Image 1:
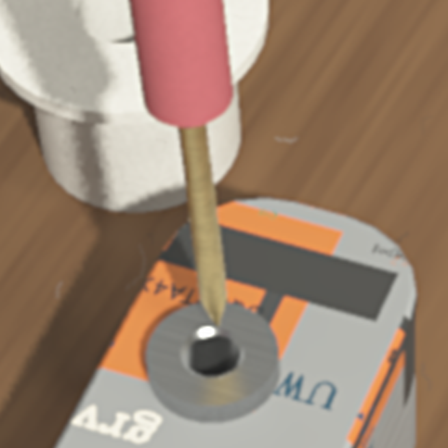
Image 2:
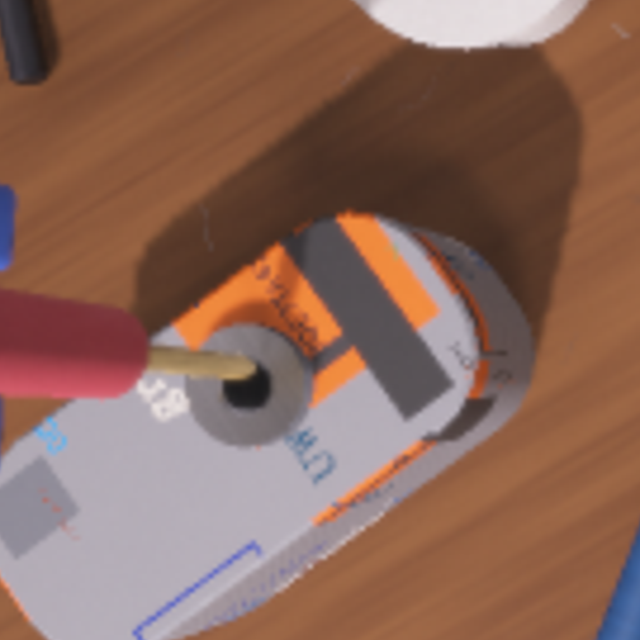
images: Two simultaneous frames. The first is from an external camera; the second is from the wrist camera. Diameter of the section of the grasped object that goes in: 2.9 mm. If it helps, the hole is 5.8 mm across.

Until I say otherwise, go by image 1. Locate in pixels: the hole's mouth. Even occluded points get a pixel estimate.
(212,352)
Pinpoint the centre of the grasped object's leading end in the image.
(217,324)
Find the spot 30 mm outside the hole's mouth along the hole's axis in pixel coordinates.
(192,156)
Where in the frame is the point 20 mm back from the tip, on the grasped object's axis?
(200,191)
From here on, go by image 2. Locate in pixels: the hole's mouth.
(244,385)
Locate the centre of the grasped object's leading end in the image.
(255,368)
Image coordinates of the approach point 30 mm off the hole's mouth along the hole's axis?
(111,386)
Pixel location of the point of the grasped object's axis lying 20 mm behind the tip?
(171,359)
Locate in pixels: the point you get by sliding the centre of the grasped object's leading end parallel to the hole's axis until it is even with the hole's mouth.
(260,368)
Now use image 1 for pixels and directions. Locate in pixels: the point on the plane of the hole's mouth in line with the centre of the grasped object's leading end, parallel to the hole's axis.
(218,333)
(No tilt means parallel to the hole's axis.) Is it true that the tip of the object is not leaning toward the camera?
No
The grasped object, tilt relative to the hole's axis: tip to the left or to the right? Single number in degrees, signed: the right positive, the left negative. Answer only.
1
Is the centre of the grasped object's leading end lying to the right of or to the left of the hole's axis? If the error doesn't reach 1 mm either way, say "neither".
neither
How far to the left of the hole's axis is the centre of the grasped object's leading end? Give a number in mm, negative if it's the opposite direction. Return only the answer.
-1
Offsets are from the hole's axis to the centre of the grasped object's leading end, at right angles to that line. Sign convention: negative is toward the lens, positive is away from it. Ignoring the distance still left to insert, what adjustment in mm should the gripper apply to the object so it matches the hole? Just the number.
-3
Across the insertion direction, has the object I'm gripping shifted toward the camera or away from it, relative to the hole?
It has shifted away from the camera.
